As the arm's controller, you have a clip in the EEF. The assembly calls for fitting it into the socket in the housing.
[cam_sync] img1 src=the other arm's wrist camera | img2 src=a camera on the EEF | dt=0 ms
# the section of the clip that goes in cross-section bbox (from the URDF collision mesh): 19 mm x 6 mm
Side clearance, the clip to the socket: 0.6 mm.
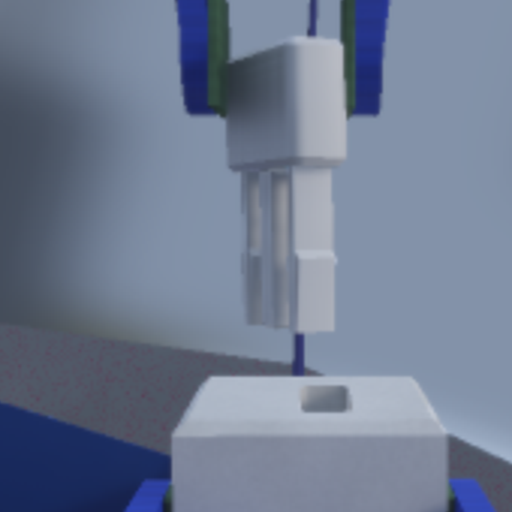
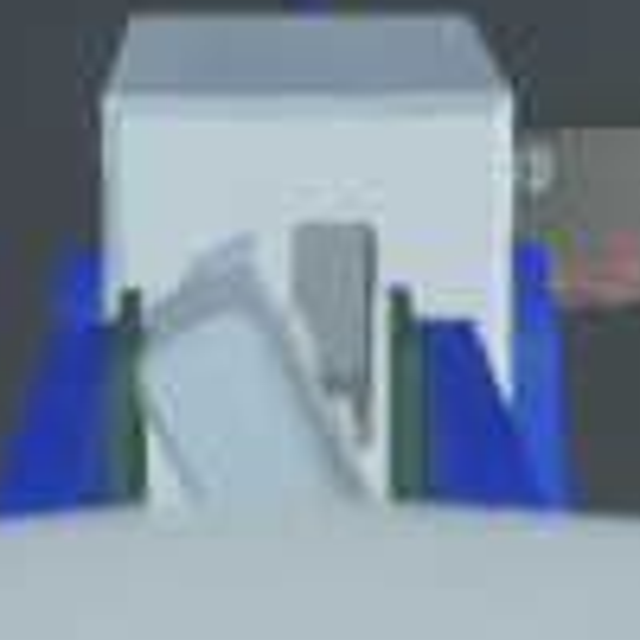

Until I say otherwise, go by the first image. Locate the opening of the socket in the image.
(324,398)
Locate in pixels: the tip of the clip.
(287,327)
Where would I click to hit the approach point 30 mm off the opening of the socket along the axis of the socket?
(324,181)
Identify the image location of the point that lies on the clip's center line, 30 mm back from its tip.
(283,111)
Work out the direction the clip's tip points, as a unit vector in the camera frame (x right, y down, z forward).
[0.01, 1.00, 0.09]
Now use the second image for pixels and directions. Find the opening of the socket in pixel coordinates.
(333,336)
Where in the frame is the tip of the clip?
(271,337)
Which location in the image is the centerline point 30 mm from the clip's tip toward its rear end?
(266,453)
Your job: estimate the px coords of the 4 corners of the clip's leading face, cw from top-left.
(188,261), (255,228), (353,413), (286,446)
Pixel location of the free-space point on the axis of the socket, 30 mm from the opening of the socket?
(345,455)
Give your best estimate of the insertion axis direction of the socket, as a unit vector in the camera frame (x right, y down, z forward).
[-0.05, -0.14, 0.99]
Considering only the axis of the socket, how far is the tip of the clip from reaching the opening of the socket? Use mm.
10 mm
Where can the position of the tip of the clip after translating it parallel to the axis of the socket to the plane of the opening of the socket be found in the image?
(270,305)
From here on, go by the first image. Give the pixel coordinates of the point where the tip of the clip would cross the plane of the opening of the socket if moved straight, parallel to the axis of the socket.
(287,394)
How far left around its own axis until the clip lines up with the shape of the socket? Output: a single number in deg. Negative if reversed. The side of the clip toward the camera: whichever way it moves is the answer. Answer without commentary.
27
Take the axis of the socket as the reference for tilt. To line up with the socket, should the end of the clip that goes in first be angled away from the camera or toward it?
away
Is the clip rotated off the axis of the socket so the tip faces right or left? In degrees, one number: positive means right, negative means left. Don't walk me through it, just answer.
1
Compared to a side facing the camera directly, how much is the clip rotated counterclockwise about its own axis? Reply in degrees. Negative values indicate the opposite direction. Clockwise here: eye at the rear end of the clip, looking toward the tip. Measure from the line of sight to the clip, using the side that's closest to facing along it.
26
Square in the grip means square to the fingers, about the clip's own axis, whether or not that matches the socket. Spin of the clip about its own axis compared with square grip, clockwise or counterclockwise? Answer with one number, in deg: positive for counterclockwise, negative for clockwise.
27
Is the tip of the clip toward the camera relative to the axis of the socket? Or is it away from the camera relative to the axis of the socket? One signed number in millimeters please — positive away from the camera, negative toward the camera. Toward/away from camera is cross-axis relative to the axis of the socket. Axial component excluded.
3
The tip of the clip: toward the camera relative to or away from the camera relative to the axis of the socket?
Away
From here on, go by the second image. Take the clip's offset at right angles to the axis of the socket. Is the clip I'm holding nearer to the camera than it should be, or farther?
It's nearer than it should be.
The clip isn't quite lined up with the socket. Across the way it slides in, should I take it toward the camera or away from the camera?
away
